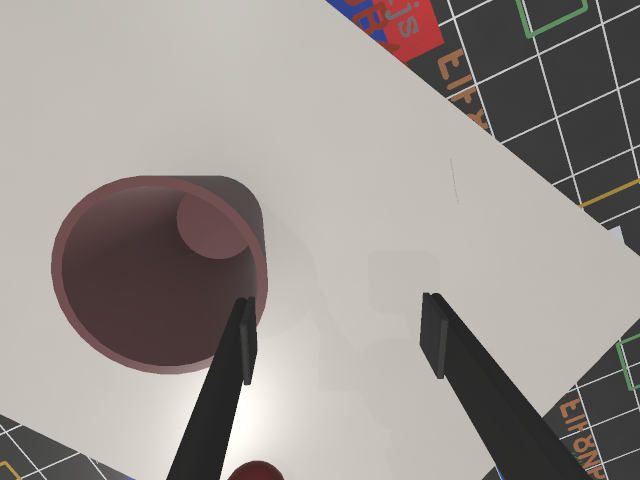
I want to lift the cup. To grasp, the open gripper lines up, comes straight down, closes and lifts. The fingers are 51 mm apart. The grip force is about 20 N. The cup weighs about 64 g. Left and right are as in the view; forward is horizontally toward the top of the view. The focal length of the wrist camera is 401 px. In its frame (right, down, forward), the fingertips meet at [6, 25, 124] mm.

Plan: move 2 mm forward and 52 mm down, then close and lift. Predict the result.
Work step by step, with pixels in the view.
Open fingertips: [270, 262] and [388, 259]
Their height above the table: 63 mm
Way in: a finger hits the cup at [261, 269].
Answer: A finger hits the cup on the way in.

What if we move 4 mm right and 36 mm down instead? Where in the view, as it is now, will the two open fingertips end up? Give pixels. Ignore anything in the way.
[276, 279] and [404, 276]

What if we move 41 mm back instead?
[261, 434] and [412, 428]

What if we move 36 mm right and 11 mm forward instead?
[372, 288] and [537, 284]

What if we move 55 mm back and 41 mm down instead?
[272, 392] and [386, 388]

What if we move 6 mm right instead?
[277, 323] and [440, 318]

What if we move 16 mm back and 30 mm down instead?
[266, 325] and [396, 321]

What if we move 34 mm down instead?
[266, 281] and [396, 279]
